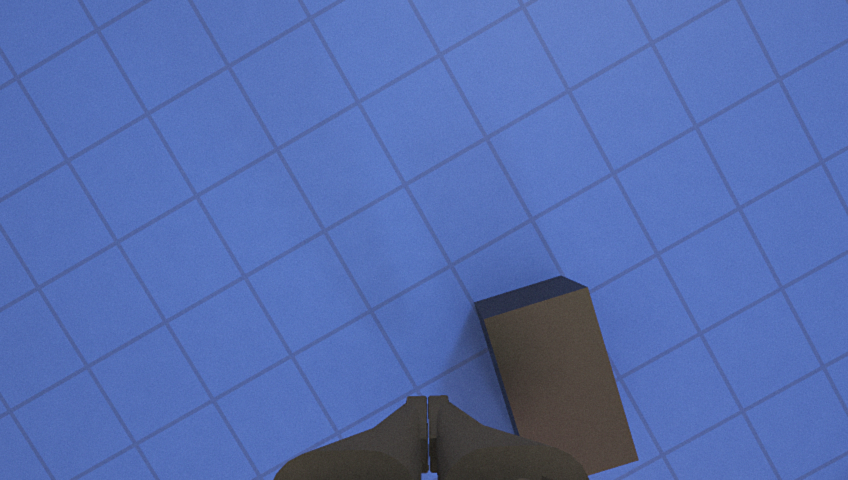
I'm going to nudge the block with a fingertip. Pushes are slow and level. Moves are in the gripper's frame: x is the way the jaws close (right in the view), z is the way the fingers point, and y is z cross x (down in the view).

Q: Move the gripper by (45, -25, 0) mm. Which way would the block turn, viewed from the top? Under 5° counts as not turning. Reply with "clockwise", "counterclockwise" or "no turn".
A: clockwise

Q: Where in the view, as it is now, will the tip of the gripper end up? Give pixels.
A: (563, 332)

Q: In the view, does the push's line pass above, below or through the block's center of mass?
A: Above it

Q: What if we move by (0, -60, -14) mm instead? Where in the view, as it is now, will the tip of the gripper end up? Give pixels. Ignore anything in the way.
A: (423, 230)

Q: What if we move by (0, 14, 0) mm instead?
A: (428, 452)

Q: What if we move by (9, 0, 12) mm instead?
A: (453, 395)
